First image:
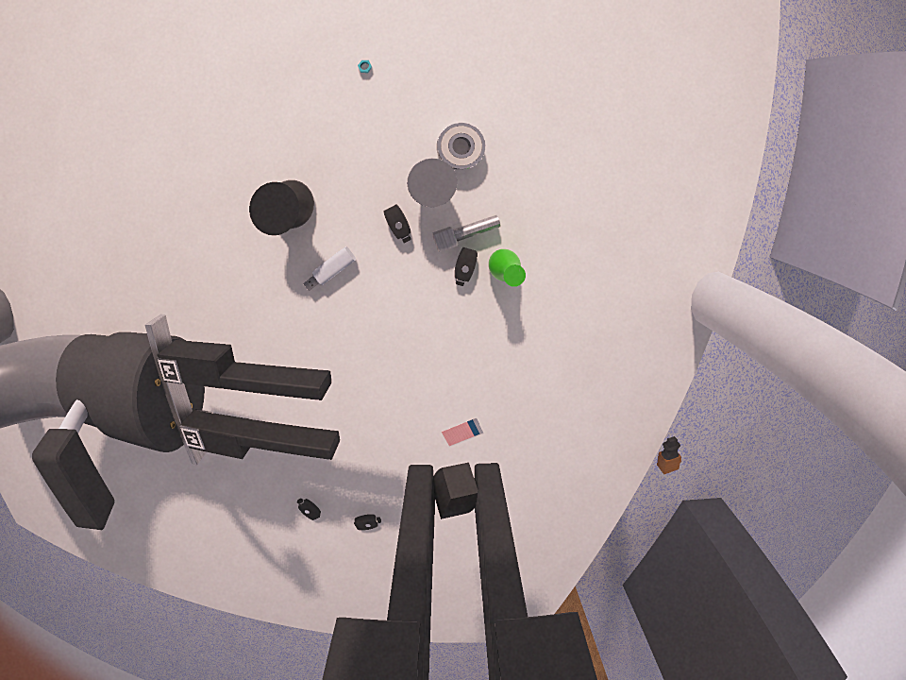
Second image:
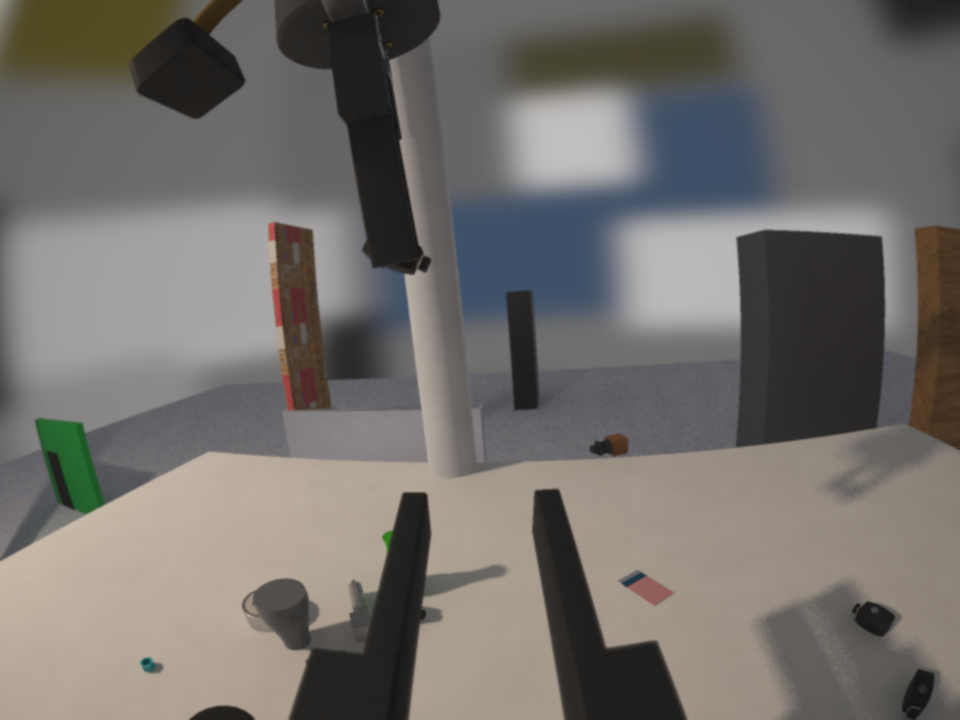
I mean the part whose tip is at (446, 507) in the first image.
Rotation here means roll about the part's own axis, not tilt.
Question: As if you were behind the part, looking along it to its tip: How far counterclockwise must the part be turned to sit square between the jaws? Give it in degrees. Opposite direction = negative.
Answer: -15
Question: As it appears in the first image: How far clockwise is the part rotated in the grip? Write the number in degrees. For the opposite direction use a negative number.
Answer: -15
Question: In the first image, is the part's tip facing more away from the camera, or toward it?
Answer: away
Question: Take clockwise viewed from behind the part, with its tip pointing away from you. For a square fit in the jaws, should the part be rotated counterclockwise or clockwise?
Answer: clockwise
